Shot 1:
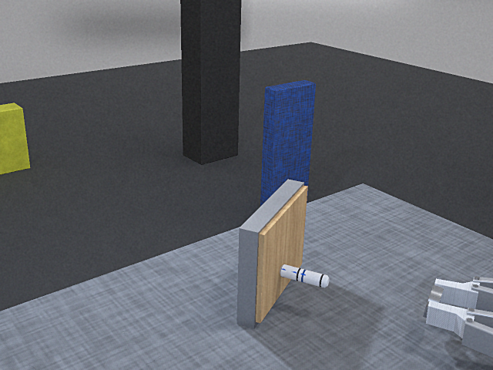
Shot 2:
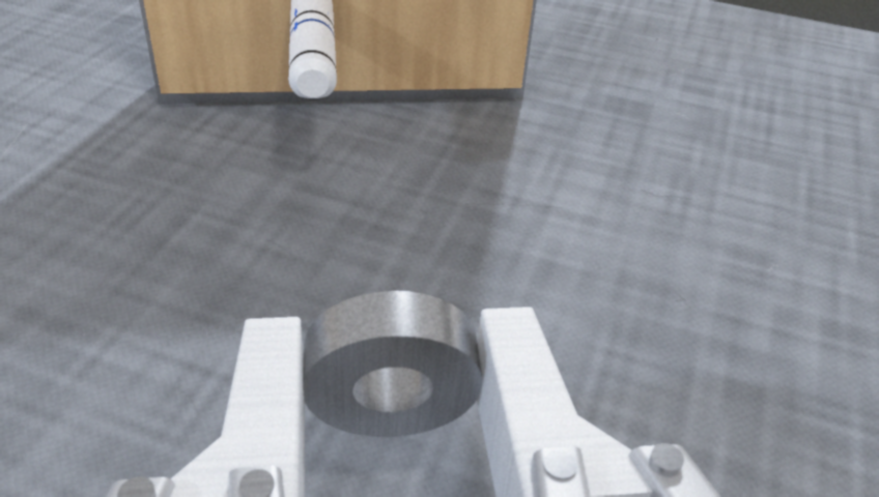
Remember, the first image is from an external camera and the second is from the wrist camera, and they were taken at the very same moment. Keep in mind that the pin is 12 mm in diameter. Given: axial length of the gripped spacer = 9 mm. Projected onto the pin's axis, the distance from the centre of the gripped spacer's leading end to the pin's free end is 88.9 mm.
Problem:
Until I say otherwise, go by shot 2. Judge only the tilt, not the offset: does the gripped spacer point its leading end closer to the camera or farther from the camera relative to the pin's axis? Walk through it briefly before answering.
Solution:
If it were straight, the gripped spacer would be seen about 48° from end-on
It's seen about 54° from end-on
Its tail end leans 54 - 48 = 6° farther from the camera, so its leading end points closer to the camera
Answer: closer

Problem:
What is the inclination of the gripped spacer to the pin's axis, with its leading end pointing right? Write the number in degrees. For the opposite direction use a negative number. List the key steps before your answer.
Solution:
Leading end at [390, 345]
10 mm back along its center line: [393, 393]
If it were straight, that would be at [395, 389]
The difference has a component of 2.2 px left
At about 6.01 px/mm, that's 2.2 / 6.01 = 0.4 mm
Its tail end leans asin(0.4 / 10) = 2° that way, so its leading end points right
Answer: 2

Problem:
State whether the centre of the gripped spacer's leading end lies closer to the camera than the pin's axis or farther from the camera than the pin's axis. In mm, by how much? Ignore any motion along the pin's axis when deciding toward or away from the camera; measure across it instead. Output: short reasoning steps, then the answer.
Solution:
Shot 2: leading end at [390, 345], pin at [312, 83]
Shot 1: leading end at [428, 300], pin at [328, 282]
Let g be the gap along the axis, d the offset away from shot 2's camera, and s the offset to the right in shot 2
s ≈ 12.9 mm
In shot 2 it looks 44.8 mm out along the axis: 0.5 g + 0.86 d - 0.05 s = 44.8
In shot 1 it looks 89.4 mm out along the axis: 0.98 g + 0.12 d + 0.17 s = 89.4
Solving: g = 88.8 mm, d = 1.2 mm
Answer: farther, 1.2 mm
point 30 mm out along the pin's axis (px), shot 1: [359, 290]
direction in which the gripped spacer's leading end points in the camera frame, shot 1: [-0.89, -0.29, 0.35]
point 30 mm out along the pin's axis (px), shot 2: [313, 151]
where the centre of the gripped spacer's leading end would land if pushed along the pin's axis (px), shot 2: [364, 85]
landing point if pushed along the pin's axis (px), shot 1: [331, 276]

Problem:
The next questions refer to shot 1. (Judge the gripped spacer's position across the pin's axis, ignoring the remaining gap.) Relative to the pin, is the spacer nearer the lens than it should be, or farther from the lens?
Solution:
Farther

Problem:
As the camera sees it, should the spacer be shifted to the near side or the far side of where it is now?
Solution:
the near side

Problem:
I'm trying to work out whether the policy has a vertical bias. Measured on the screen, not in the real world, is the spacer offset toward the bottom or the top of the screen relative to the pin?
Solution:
Top

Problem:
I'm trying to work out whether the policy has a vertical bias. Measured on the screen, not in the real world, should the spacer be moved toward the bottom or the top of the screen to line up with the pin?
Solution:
Bottom
